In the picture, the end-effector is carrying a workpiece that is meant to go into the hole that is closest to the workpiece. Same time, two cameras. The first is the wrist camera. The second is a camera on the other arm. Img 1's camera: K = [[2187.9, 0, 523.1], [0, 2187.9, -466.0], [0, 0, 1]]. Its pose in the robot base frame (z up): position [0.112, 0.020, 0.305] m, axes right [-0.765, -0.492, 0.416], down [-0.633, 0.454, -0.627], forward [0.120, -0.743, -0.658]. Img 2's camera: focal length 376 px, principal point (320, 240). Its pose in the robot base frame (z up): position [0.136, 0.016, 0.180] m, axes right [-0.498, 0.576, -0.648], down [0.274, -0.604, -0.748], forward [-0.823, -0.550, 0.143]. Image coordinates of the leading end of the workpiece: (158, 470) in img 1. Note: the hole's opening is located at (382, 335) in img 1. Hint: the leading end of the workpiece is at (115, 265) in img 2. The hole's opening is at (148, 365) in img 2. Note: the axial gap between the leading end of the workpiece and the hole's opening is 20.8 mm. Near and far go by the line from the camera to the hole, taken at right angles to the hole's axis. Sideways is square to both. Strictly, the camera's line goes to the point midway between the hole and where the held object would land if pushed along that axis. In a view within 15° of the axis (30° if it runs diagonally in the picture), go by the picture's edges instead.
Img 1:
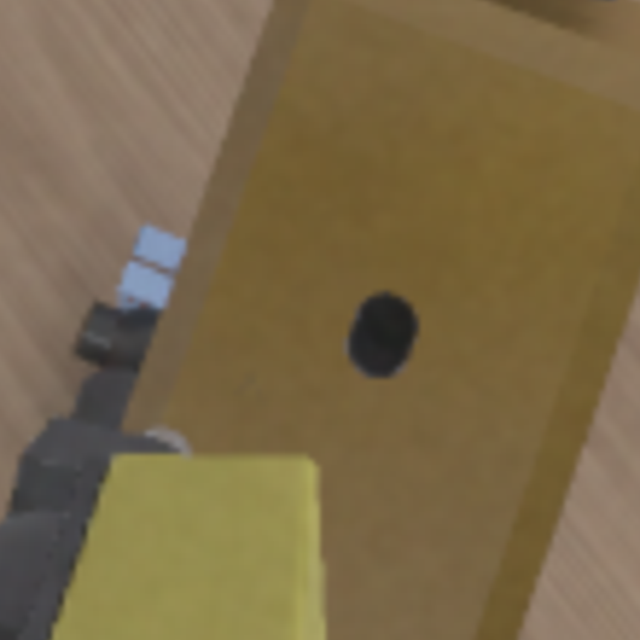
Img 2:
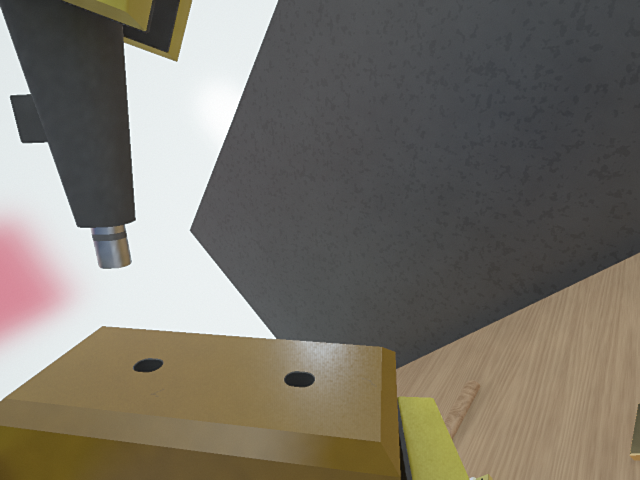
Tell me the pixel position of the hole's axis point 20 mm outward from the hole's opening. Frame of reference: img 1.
(324, 446)

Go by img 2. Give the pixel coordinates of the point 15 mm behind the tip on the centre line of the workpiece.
(91, 147)

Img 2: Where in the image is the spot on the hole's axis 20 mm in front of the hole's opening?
(126, 252)

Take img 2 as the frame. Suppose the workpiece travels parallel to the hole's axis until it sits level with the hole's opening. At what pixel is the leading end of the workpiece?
(142, 396)

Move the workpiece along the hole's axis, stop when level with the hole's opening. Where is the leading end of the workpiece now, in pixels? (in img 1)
(246, 351)

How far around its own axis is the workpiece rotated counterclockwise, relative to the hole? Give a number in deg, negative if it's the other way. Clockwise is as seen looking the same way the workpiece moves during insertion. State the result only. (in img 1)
7

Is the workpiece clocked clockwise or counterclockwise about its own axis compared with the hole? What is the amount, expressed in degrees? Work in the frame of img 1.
7° counterclockwise

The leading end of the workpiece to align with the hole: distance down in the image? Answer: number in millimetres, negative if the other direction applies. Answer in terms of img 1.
-1.0

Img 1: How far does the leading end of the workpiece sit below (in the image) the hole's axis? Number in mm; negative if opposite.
1.0

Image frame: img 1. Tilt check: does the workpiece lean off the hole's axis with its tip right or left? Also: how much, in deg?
2° left

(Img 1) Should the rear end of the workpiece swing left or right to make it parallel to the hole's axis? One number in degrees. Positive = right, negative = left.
-2
